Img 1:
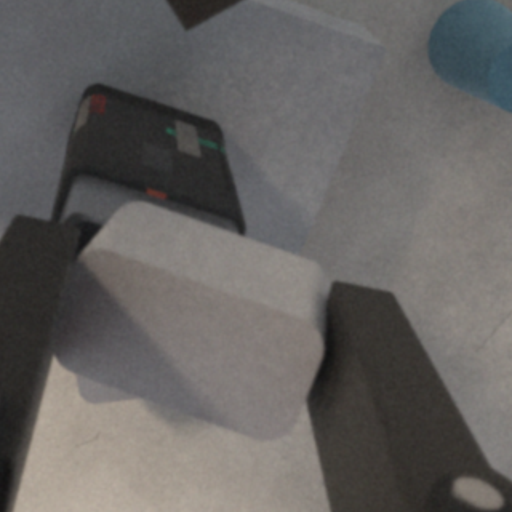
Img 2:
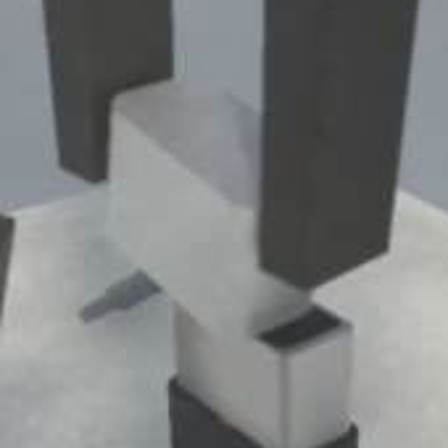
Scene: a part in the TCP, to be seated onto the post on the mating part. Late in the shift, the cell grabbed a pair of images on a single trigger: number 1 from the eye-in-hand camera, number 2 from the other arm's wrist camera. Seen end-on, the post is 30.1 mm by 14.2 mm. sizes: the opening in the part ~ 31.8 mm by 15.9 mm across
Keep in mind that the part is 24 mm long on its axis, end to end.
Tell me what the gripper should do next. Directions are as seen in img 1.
Swing the part's tail end 12° right and 5° to the far side, pivoting on its leading end. Twist it 2° clockwise, as seen from its tail end. Shift the part 1.0 cm left. Then guide it straight on.
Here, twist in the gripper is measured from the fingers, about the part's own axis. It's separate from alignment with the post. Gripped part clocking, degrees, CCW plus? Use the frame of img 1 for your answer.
-4°
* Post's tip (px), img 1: (147, 277)
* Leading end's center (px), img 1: (209, 285)
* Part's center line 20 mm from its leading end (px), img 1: (188, 336)
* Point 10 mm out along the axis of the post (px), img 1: (147, 305)
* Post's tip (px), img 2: (259, 303)
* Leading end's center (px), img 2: (206, 266)
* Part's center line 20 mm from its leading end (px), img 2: (219, 158)
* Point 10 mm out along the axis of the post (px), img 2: (258, 245)
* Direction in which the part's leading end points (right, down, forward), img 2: [-0.13, 0.79, 0.60]
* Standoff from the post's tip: 0.4 cm
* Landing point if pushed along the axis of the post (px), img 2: (207, 288)
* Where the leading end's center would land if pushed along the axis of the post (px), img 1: (208, 274)
